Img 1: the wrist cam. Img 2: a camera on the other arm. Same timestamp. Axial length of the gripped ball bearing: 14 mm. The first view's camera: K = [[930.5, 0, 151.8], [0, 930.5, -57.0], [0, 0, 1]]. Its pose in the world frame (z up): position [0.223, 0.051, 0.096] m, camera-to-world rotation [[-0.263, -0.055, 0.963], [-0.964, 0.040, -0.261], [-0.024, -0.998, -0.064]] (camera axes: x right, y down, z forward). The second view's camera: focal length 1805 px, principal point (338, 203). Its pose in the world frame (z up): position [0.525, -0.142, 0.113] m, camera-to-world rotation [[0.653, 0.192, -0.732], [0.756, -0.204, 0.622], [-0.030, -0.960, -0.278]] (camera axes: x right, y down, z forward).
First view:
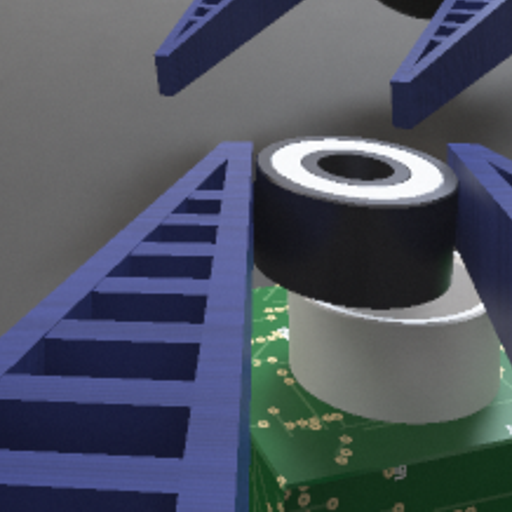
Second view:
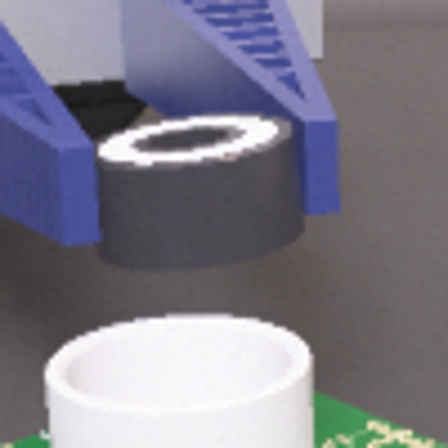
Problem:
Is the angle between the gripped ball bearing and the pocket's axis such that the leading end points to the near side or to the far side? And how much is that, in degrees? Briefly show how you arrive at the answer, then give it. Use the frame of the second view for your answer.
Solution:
If it were straight, the gripped ball bearing would be seen about 73° from end-on
It's seen about 74° from end-on
Its tail end leans 74 - 73 = 1° to the far side, so its leading end points to the near side
Answer: Near side, 1 degree
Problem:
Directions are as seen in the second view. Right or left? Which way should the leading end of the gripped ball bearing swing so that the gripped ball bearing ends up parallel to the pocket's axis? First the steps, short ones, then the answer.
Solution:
Leading end at (201, 238)
10 mm back along its center line: (191, 165)
If it were straight, that would be at (197, 165)
The difference has a component of 5.7 px left
At about 7.68 px/mm, that's 5.7 / 7.68 = 0.7 mm
Its tail end leans asin(0.7 / 10) = 4° that way, so its leading end points right
Answer: Left
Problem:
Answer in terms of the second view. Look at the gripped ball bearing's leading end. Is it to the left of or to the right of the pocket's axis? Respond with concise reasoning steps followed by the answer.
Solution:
Leading end at (201, 238), pocket at (178, 359)
Gap along the axis ≈ 9.6 mm
Pushed straight in, it lands at (204, 306)
Its miss has a component of 29.2 px right
Scale that way ≈ 7.82 px/mm
Offset = 29.2 / 7.82 = 3.7 mm
Answer: Right
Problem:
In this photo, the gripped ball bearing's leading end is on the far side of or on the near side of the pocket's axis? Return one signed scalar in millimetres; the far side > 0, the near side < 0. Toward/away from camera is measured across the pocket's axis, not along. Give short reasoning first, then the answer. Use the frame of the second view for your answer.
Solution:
The second view: leading end at (201, 238), pocket at (178, 359)
The first view: leading end at (349, 260), pocket at (391, 275)
Let g be the gap along the axis, d the offset away from the second view's camera, and s the offset to the right in the second view
s ≈ 3.7 mm
In the second view it looks 15.6 mm out along the axis: 0.93 g + 0.36 d = 15.6
In the first view it looks 1.6 mm out along the axis: 0.92 g - 0.39 d + 0.04 s = 1.6
Solving: g = 9.5 mm, d = 18.7 mm
Answer: +18.7
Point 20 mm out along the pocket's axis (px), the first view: (390, 151)
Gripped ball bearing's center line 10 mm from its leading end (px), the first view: (353, 191)
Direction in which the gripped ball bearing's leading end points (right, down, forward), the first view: [-0.04, 0.99, 0.11]
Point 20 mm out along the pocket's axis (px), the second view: (169, 203)
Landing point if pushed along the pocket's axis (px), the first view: (350, 326)
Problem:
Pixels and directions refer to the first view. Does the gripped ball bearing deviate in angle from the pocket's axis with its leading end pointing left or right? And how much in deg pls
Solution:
Left, 4 degrees
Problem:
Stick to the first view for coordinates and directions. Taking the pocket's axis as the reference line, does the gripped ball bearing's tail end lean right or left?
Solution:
Right
